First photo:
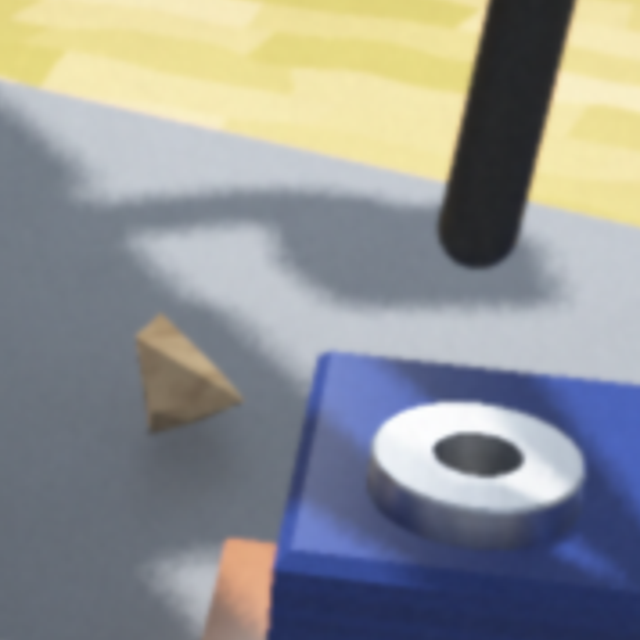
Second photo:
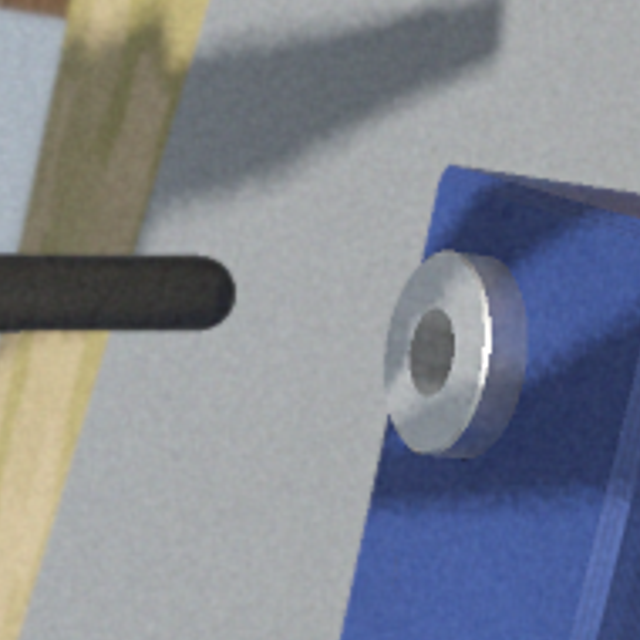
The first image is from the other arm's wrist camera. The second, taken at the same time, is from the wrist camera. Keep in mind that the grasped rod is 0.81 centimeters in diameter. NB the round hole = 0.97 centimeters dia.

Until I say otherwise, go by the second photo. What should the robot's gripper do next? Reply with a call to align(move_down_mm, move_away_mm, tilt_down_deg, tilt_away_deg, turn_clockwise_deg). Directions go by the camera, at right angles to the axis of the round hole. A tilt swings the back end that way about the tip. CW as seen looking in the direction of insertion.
align(3.7, -2.4, -6, 3, 0)
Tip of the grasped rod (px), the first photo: (469, 265)
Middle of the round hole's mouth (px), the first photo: (478, 454)
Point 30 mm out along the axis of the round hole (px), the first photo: (512, 191)
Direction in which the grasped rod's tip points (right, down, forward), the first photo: [-0.13, 0.88, 0.45]
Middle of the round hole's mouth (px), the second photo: (431, 352)
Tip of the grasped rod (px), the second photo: (232, 293)
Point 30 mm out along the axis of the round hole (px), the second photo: (174, 322)
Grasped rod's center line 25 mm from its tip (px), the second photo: (7, 293)
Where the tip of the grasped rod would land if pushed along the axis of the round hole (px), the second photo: (425, 317)
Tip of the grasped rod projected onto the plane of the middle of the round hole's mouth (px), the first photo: (445, 464)
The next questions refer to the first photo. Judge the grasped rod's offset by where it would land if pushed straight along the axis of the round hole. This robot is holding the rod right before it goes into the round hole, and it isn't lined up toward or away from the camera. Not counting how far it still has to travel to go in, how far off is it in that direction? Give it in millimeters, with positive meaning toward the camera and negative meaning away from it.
+3.1 mm
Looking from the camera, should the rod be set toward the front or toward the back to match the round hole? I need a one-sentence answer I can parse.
It should be set toward the back.
